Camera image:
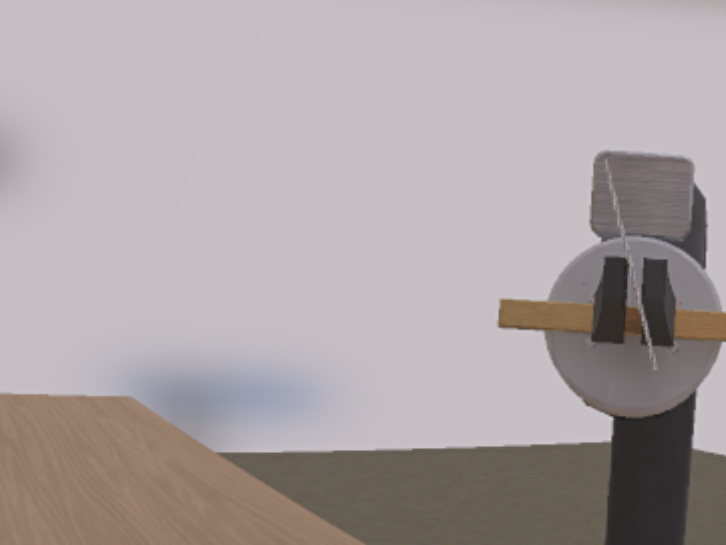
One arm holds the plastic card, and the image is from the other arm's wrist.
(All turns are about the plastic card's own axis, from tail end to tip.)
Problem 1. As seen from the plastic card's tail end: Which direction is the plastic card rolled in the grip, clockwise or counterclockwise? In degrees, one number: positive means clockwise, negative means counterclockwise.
17
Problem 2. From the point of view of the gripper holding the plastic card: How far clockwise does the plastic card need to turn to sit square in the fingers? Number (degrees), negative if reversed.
-17
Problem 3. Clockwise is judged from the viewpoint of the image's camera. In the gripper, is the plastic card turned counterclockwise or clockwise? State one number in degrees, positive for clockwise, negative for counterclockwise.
-17
